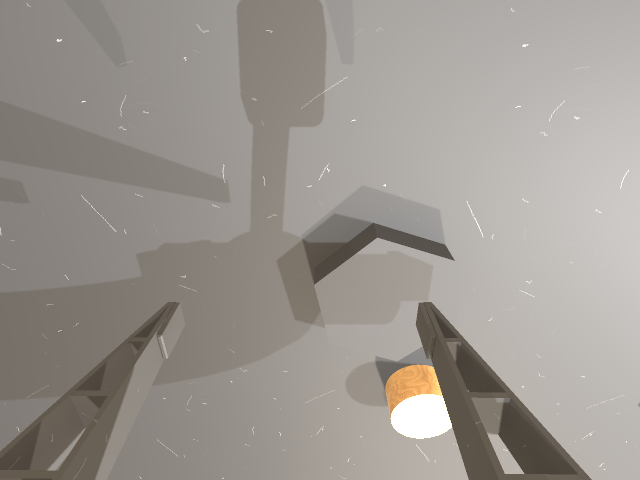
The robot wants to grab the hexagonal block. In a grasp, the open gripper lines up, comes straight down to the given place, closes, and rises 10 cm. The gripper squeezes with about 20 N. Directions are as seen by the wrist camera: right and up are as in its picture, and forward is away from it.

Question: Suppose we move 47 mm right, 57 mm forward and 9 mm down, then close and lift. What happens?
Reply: The fingers miss it, and close on air.

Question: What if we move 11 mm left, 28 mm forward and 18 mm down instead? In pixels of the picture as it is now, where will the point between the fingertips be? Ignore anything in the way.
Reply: (279, 341)

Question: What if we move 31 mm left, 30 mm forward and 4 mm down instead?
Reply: (235, 309)
